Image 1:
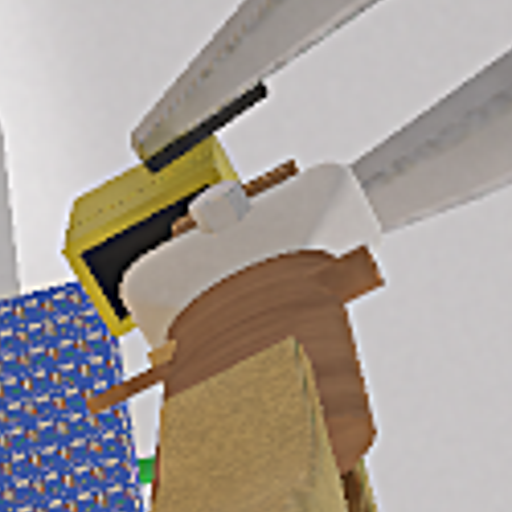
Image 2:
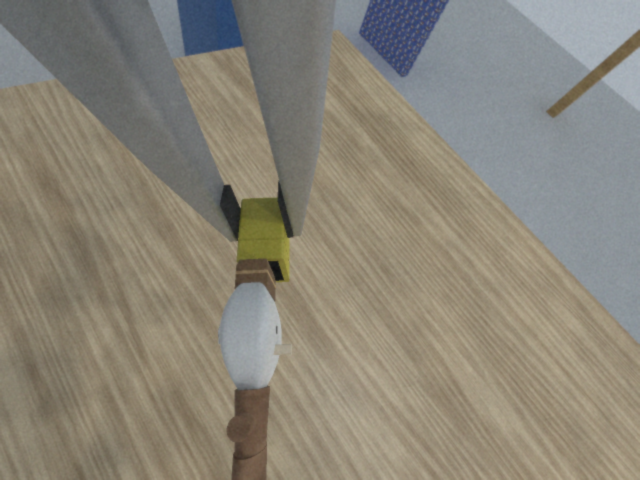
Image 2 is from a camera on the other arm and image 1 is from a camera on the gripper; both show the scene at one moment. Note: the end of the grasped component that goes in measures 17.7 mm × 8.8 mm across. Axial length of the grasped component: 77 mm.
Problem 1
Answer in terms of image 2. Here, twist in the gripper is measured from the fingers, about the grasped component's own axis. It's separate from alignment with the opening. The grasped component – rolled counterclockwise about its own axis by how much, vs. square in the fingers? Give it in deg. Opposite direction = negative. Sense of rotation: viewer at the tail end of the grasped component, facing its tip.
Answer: 0
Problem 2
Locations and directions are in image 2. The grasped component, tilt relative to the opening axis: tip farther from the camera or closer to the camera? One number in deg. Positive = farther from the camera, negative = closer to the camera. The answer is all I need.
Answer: -2
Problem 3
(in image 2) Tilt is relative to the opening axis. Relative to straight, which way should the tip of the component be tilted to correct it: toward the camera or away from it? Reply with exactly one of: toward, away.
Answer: away
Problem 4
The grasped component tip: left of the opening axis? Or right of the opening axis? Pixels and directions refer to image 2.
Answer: Left
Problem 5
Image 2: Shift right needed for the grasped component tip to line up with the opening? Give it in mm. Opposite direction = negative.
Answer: 3
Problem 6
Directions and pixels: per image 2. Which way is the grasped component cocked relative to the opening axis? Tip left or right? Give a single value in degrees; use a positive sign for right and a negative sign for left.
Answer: 0
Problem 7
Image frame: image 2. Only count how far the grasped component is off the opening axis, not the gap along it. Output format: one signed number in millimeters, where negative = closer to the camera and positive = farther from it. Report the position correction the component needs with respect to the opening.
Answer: 13
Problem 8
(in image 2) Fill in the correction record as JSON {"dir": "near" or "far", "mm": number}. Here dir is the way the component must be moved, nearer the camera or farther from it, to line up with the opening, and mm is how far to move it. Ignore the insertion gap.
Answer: {"dir": "far", "mm": 13}
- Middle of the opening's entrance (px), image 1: [163, 253]
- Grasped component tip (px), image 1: [247, 214]
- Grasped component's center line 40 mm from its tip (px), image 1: [252, 324]
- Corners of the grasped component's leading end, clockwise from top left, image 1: [183, 216], [286, 161], [313, 211], [210, 264]
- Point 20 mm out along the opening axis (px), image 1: [163, 302]
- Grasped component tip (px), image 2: [258, 267]
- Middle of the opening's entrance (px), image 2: [265, 272]
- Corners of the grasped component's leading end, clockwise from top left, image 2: [239, 259], [266, 258], [273, 274], [250, 275]
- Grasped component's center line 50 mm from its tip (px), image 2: [250, 464]
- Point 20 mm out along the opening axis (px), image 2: [263, 330]
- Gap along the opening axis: 3 mm
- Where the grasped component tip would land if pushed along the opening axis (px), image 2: [258, 257]
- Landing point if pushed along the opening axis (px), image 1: [246, 207]
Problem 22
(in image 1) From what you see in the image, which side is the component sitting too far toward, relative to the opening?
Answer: The right
